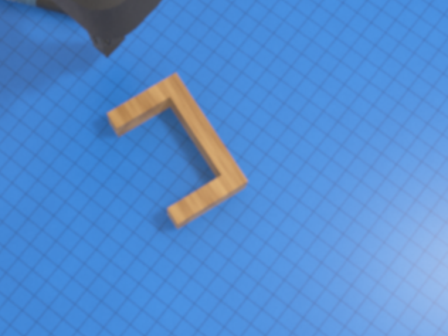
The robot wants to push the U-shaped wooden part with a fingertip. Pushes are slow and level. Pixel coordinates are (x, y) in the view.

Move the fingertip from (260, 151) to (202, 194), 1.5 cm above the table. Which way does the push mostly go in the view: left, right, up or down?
left

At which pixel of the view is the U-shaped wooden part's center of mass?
(186, 145)

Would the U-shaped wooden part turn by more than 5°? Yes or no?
Yes
